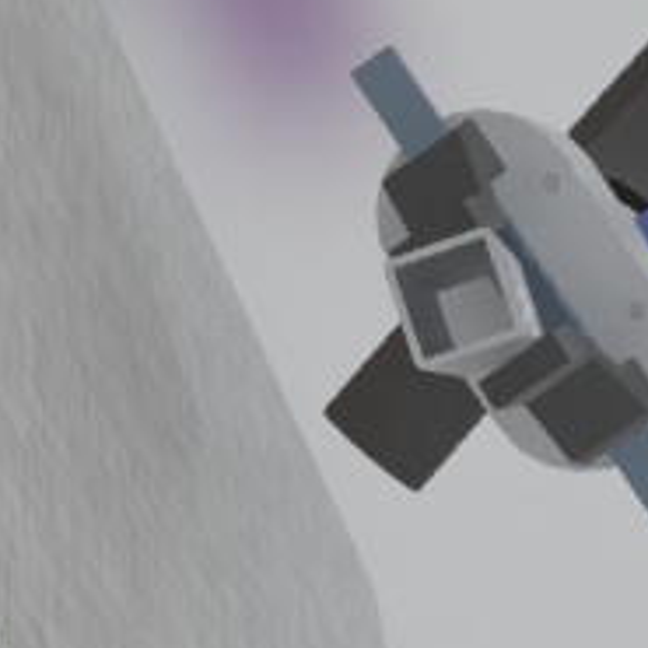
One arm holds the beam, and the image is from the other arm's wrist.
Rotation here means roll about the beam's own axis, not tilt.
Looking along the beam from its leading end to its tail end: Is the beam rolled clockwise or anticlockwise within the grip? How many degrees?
15° clockwise
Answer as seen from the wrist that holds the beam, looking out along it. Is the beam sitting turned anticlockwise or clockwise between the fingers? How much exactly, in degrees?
15° anticlockwise
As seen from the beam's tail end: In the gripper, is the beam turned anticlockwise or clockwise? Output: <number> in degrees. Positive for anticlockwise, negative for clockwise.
15
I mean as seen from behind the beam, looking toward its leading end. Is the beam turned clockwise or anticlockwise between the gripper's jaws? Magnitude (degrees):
15° anticlockwise
